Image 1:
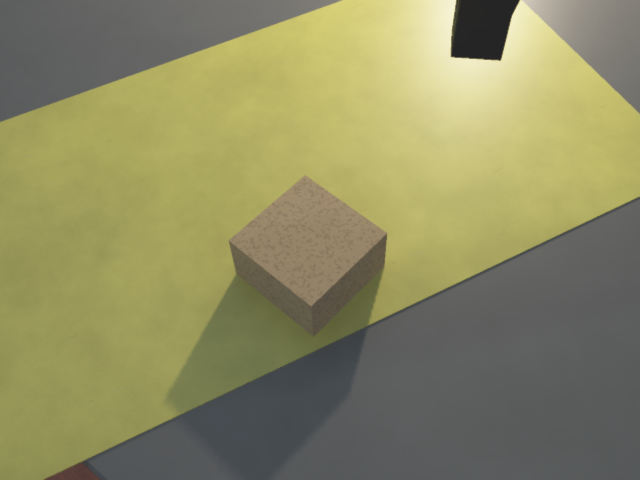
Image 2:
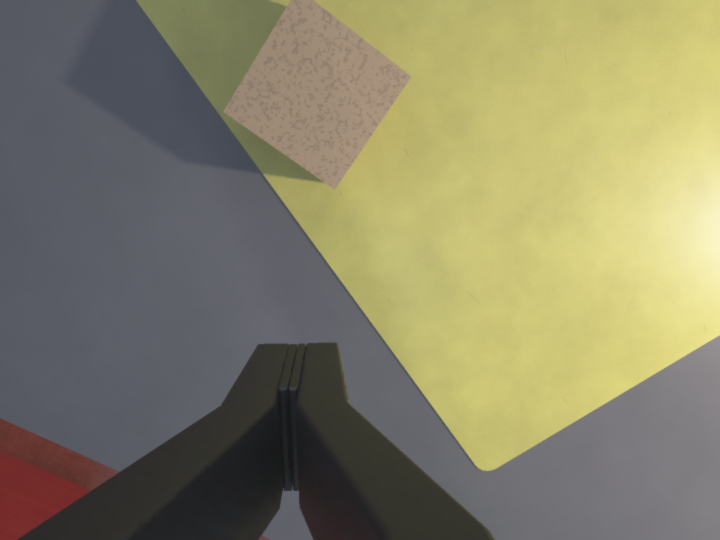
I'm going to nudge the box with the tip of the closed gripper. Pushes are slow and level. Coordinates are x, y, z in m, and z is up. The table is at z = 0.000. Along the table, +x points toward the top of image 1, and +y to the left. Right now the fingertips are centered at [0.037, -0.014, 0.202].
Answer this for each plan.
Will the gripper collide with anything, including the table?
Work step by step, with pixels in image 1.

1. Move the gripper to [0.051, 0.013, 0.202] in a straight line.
Path of the gripper's tip: [476, 44] to [412, 24]
Height above the table: 0.202 m to 0.202 m
Nothing is in the way.
Answer: No
